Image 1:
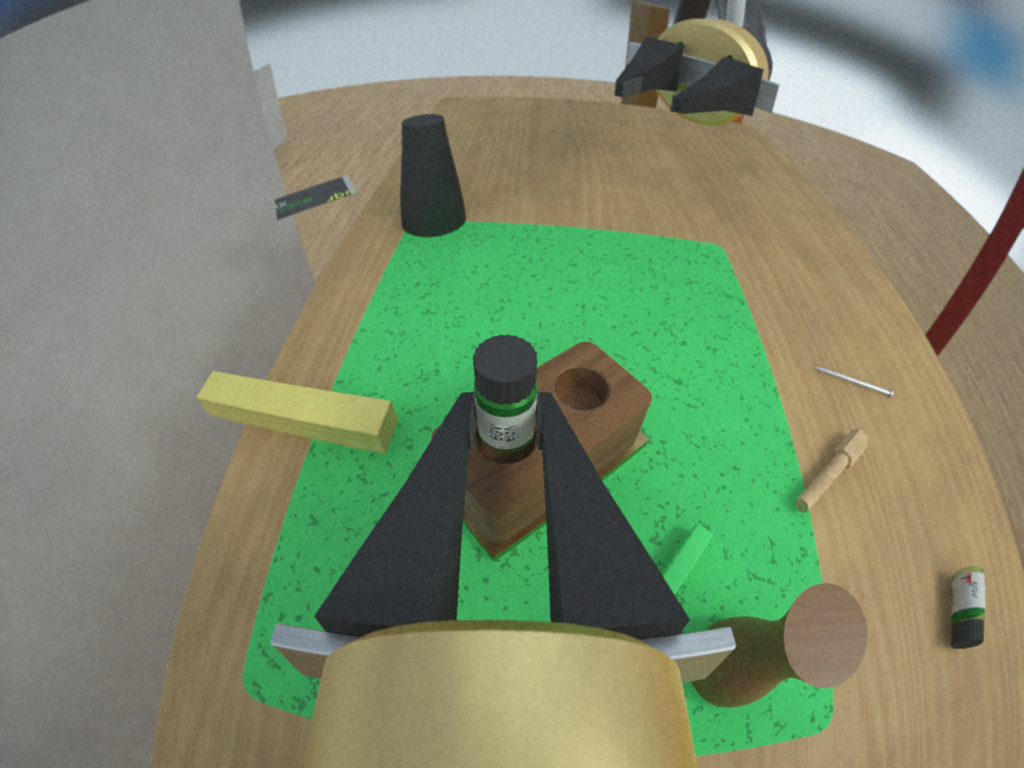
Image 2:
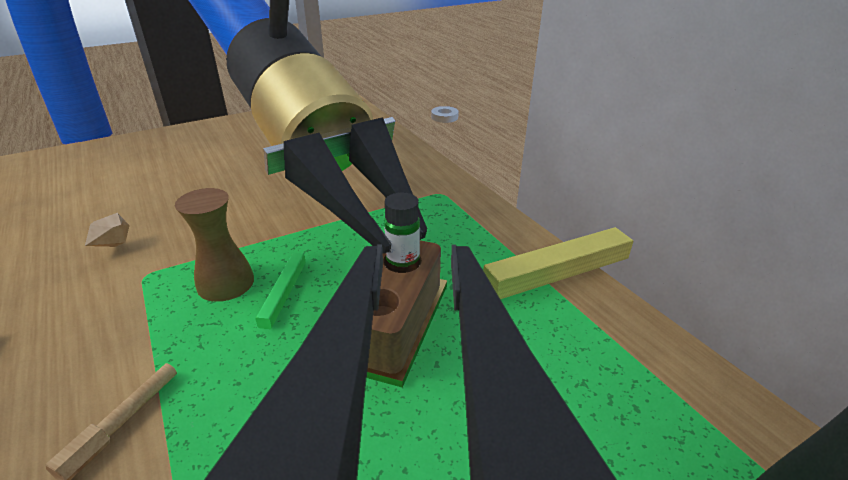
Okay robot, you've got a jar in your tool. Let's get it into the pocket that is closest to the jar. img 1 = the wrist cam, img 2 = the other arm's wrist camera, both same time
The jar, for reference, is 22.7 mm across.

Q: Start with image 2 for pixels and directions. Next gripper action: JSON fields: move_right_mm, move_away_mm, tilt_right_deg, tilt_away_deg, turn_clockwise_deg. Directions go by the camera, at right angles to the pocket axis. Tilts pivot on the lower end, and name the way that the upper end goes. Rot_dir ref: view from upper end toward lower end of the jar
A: {"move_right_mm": -0.3, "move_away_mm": 0.7, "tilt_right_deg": 0, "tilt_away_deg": 0, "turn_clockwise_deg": 0}
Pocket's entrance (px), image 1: (506, 436)
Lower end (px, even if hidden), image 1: (506, 431)
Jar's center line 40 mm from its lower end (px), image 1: (505, 367)
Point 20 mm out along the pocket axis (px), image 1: (505, 408)
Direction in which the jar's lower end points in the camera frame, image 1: [0.00, 0.62, 0.79]
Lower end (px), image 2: (402, 258)
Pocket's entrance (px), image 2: (402, 260)
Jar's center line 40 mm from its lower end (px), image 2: (401, 208)
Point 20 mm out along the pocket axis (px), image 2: (401, 236)
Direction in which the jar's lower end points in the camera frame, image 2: [-0.01, 0.81, 0.58]
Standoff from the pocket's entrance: 2 mm
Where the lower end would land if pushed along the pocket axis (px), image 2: (402, 261)
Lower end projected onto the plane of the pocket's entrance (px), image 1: (506, 434)
